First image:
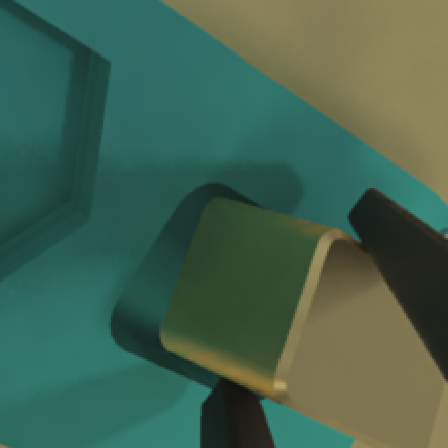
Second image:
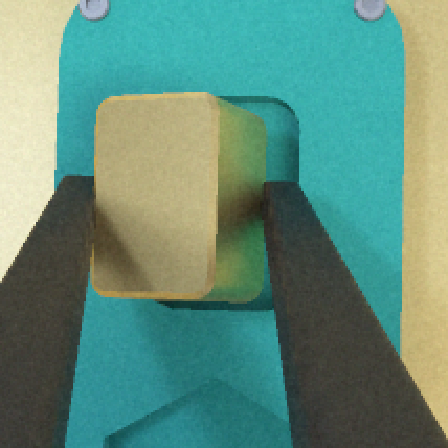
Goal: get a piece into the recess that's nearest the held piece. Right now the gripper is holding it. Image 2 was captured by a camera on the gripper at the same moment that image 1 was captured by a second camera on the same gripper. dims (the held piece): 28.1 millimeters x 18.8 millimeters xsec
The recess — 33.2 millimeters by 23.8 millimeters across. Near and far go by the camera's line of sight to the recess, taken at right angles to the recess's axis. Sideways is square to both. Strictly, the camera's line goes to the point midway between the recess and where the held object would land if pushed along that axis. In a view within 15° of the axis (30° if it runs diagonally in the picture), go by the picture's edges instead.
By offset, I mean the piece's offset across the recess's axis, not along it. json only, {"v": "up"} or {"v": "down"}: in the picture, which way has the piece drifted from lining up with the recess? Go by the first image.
{"v": "up"}

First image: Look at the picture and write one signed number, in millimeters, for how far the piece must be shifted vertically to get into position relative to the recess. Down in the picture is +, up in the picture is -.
+1.2 mm

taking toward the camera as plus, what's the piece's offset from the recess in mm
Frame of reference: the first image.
+1.6 mm

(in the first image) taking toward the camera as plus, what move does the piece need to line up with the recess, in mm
-1.6 mm

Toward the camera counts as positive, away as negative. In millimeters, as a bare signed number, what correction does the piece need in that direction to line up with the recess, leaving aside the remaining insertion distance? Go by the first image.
-1.6

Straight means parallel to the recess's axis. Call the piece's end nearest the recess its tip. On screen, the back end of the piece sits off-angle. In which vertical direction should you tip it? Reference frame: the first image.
Down

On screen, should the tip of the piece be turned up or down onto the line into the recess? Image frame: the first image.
up
